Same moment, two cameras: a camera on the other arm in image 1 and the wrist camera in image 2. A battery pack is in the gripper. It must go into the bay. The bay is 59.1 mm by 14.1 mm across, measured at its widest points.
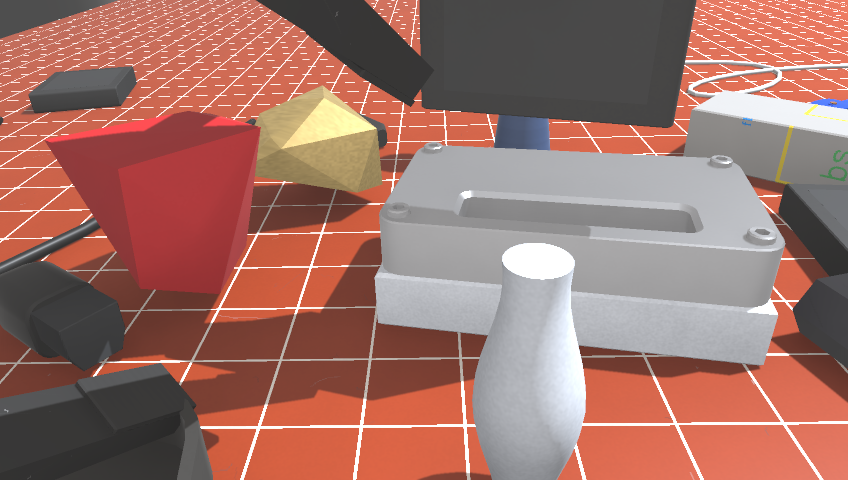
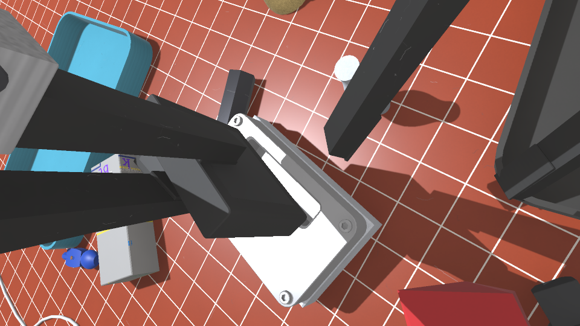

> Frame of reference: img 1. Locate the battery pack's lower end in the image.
(543, 110)
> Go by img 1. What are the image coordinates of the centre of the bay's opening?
(573, 210)
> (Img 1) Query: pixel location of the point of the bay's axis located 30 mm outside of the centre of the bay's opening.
(584, 96)
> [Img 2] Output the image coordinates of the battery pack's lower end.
(260, 178)
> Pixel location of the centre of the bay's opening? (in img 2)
(274, 179)
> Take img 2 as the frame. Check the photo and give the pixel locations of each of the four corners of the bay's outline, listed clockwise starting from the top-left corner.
(249, 136), (321, 207), (303, 228), (235, 156)
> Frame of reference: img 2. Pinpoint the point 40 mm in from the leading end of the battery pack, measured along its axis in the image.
(195, 163)
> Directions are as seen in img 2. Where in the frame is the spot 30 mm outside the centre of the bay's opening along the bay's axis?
(239, 172)
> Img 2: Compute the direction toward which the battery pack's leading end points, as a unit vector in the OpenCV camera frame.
[0.49, 0.17, 0.86]
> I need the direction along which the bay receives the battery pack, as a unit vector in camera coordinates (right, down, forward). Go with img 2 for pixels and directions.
[0.49, 0.14, 0.86]
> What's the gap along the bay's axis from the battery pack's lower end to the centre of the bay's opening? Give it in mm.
27.9 mm
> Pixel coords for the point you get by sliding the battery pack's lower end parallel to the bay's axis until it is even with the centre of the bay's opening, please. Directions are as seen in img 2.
(291, 183)
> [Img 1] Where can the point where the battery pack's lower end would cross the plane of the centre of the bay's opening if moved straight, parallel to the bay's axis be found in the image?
(535, 215)
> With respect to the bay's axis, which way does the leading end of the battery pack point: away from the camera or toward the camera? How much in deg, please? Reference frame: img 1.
away, 1°
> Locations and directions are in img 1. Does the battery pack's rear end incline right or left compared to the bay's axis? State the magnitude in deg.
right, 1°
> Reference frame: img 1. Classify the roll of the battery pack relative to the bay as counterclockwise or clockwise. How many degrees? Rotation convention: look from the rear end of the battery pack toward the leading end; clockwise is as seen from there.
clockwise, 6°
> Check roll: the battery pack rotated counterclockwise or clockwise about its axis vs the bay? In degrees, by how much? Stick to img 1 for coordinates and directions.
clockwise, 6°
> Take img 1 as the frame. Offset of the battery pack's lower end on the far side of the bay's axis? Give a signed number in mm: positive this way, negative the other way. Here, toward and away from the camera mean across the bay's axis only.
-4.8
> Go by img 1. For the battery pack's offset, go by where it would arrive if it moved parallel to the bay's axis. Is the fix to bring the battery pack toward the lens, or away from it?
Away from the lens, 4.8 mm.
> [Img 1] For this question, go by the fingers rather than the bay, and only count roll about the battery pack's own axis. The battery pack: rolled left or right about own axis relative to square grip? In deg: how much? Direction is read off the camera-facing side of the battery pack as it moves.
left, 5°
